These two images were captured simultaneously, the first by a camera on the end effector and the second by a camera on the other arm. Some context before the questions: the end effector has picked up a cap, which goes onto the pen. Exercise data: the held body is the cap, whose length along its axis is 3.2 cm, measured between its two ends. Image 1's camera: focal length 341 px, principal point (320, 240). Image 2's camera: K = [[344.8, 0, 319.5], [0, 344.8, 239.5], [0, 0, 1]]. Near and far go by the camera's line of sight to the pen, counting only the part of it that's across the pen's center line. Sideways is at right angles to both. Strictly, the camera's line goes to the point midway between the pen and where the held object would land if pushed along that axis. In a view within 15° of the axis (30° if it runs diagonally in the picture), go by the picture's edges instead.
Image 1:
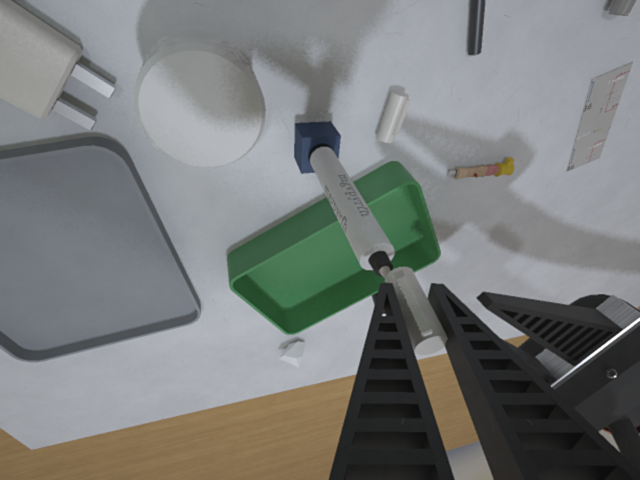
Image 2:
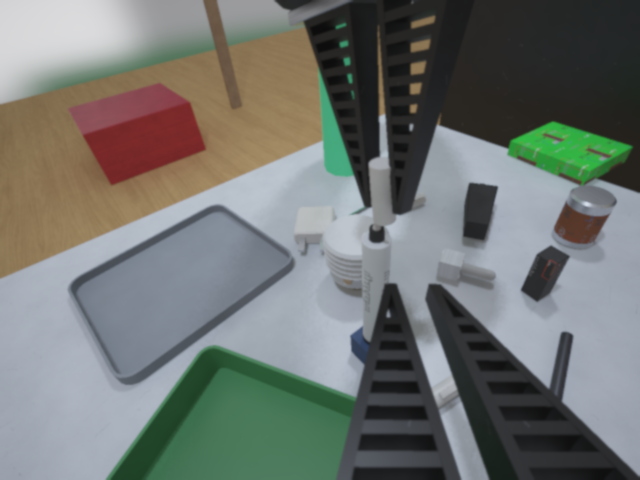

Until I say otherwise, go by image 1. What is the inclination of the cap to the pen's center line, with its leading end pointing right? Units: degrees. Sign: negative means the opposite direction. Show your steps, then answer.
Leading end at (398, 276)
30 mm back along its center line: (429, 341)
If it were straight, that would be at (435, 339)
The difference has a component of 6.4 px left
At about 2.92 px/mm, that's 6.4 / 2.92 = 2.2 mm
Its back end leans asin(2.2 / 30) = 4° that way, so its leading end points right
Answer: +4
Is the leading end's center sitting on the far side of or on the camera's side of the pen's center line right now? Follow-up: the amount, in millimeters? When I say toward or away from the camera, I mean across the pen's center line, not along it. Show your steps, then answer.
Image 1: leading end at (398, 276), pen at (388, 278)
Image 2: leading end at (384, 219), pen at (377, 220)
Let g be the gap along the axis, d the offset away from image 1's camera, and s the offset to the right in image 1
s ≈ 3.9 mm
In image 1 it looks 1.2 mm out along the axis: 0.82 g + 0.57 d - 0.01 s = 1.2
In image 2 it looks 0.8 mm out along the axis: 0.78 g - 0.61 d - 0.15 s = 0.8
Solving: g = 1.6 mm, d = -0.2 mm
Answer: 0.2 mm to the camera's side
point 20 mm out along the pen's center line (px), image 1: (410, 317)
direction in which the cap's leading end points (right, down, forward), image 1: [-0.19, -0.67, 0.72]
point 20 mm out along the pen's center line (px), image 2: (377, 188)
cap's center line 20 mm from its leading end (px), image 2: (383, 185)
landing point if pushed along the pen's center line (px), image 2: (384, 221)
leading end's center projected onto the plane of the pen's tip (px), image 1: (397, 273)
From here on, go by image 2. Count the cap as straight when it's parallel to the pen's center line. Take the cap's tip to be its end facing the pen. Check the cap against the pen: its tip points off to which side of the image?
Right
